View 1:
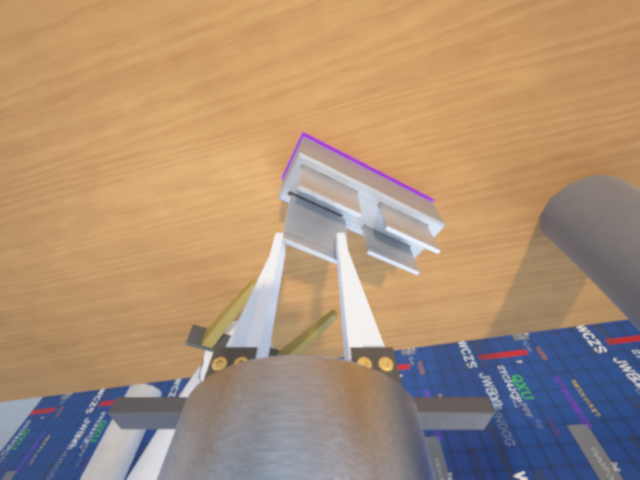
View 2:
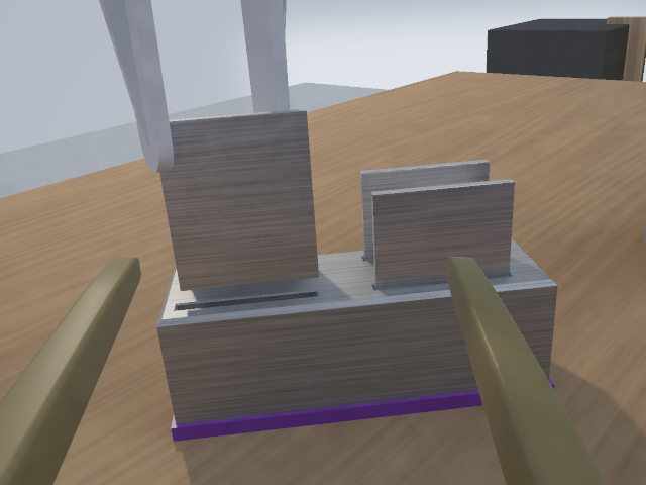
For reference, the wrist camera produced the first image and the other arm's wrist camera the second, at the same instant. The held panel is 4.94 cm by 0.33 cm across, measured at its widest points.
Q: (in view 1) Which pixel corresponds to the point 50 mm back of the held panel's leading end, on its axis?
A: (316,244)

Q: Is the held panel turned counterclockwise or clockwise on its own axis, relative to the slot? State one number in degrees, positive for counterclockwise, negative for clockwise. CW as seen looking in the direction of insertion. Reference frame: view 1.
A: 0

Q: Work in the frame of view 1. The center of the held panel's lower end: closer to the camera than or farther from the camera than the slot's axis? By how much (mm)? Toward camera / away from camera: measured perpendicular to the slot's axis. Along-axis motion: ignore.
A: Closer, 0.6 mm

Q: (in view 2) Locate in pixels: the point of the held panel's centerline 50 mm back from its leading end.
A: (233,146)

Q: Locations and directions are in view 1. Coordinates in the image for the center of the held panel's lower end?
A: (318,208)

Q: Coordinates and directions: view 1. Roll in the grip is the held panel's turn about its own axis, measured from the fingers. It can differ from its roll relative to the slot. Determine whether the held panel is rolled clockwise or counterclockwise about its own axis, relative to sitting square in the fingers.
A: Clockwise

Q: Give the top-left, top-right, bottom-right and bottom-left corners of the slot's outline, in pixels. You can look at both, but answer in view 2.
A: (176,304), (315,290), (316,295), (175,310)

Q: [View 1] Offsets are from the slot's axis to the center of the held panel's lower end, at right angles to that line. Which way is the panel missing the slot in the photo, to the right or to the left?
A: It's missing it to the right.

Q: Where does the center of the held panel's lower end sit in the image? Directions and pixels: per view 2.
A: (250,282)

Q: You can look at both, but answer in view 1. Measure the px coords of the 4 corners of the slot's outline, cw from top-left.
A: (289,191), (343,215), (340,219), (287,195)

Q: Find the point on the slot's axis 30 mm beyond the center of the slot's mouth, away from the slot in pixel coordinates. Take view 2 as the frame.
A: (236,222)

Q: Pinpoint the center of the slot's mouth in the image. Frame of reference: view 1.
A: (315,205)

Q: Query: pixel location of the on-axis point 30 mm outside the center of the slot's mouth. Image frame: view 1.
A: (314,224)

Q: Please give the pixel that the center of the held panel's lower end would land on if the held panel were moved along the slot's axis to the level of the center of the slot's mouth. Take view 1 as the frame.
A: (318,205)

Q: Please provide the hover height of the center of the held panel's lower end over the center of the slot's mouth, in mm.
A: 6.1 mm

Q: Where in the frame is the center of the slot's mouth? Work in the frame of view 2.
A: (246,299)

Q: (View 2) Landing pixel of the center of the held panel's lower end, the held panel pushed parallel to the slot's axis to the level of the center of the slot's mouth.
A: (252,297)
